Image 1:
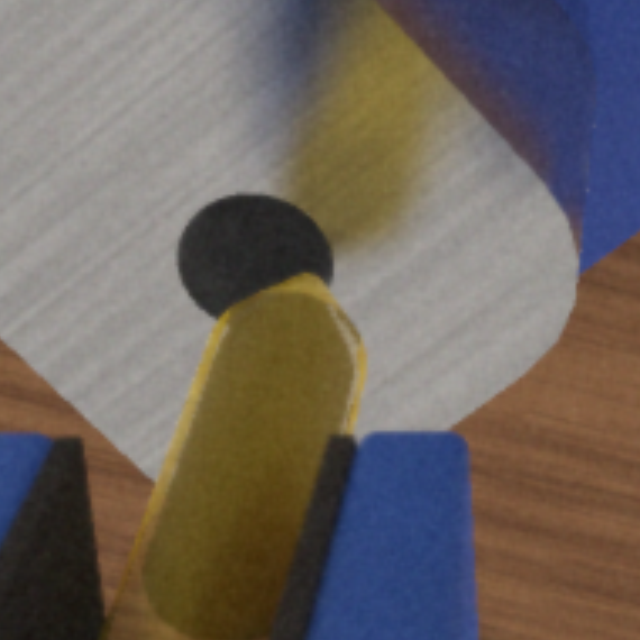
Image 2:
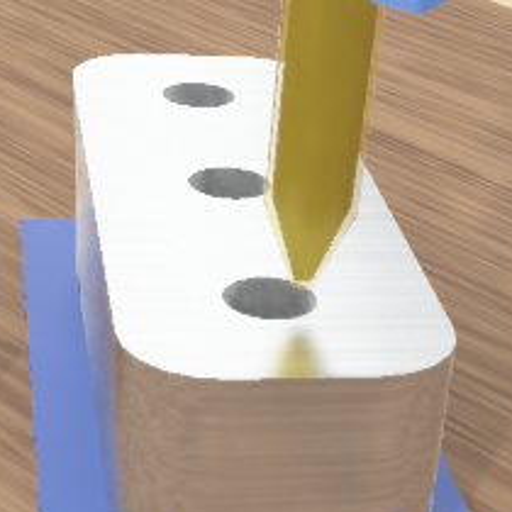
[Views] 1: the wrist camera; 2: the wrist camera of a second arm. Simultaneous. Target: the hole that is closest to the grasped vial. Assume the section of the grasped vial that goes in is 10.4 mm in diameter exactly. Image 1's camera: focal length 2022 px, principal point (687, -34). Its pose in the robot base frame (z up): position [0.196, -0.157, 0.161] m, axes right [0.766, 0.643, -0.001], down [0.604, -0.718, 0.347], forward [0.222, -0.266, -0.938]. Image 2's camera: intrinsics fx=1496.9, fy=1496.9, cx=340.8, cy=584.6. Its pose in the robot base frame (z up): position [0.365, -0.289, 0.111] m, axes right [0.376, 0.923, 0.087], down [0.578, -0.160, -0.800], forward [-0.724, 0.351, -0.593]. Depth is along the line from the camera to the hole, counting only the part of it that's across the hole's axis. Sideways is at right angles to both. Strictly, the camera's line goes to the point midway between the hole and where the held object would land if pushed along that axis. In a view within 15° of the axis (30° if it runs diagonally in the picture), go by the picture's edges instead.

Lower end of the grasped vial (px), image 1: (307, 290)
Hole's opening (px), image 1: (255, 263)
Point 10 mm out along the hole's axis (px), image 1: (224, 337)
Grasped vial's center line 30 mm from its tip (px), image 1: (230, 558)
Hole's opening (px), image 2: (269, 297)
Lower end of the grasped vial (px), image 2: (302, 284)
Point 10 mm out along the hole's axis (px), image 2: (275, 216)
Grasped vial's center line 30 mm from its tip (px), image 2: (332, 14)
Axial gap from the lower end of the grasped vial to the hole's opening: 3.1 mm
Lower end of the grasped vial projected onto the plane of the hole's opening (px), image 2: (300, 309)
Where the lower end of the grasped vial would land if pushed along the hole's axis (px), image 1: (315, 268)
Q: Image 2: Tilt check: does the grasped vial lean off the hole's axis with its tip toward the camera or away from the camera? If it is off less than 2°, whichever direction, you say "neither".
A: neither
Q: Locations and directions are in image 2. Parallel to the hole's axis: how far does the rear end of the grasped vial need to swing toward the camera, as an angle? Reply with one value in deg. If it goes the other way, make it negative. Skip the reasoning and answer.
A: -1
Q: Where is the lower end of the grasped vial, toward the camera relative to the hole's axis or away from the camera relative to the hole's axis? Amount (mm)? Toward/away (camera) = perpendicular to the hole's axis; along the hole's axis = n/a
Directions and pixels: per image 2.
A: Toward, 2.3 mm
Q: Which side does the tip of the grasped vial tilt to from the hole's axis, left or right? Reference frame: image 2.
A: Left
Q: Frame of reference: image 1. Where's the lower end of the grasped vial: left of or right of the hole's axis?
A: Right
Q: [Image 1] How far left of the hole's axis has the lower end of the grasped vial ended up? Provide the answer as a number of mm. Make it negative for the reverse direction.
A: -4.0
